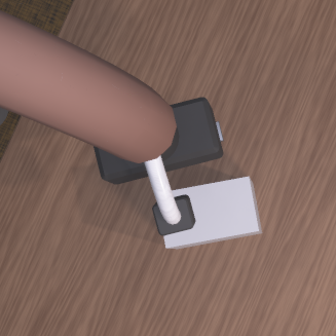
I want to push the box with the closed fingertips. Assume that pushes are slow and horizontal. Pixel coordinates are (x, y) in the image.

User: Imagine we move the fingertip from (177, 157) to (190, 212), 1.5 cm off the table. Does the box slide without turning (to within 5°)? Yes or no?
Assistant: No
